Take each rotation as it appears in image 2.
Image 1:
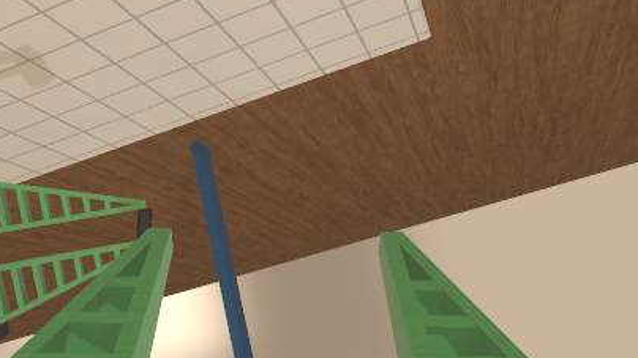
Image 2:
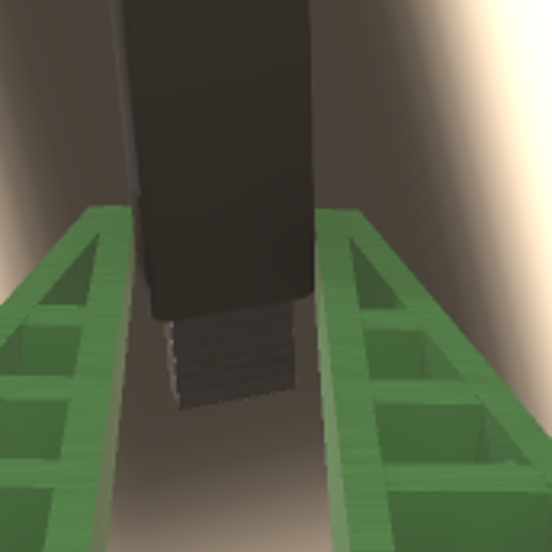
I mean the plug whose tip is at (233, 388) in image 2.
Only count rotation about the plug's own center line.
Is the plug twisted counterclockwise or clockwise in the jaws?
Counterclockwise
